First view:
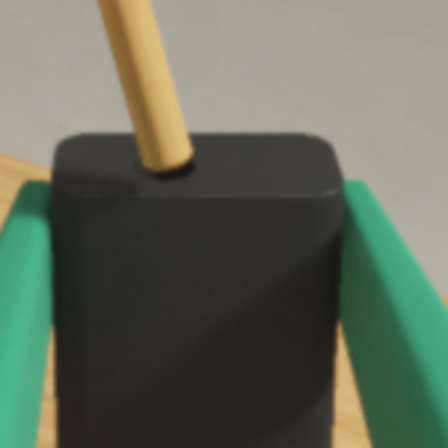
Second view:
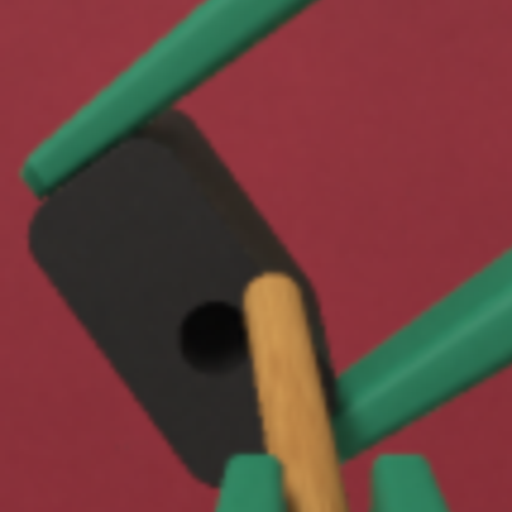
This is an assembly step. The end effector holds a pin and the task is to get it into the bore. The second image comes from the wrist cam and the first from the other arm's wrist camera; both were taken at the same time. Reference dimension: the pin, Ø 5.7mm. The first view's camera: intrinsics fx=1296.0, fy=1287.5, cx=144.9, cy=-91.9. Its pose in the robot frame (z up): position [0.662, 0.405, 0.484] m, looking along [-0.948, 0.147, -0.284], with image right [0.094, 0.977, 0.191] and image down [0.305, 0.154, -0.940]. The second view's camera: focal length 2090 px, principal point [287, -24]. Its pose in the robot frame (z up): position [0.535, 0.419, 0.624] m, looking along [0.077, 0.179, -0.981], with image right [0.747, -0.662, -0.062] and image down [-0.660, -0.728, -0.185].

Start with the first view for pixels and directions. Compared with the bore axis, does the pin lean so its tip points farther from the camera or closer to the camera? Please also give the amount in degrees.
Closer, 6°
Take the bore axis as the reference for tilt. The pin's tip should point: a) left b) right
a
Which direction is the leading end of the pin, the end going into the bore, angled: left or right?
right
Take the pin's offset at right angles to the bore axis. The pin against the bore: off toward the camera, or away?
toward the camera
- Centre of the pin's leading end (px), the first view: [168, 162]
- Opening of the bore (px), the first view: [164, 166]
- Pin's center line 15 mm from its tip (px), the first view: [134, 40]
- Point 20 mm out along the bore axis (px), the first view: [164, 11]
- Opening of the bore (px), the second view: [215, 338]
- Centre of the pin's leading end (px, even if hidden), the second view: [272, 298]
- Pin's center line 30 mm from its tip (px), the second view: [300, 444]
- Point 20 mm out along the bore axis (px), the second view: [212, 374]
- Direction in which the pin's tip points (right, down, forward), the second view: [-0.09, -0.27, 0.96]
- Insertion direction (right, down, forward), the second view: [-0.02, 0.01, 1.00]
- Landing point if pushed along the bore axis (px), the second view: [271, 292]
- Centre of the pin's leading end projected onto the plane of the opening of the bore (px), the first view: [168, 194]
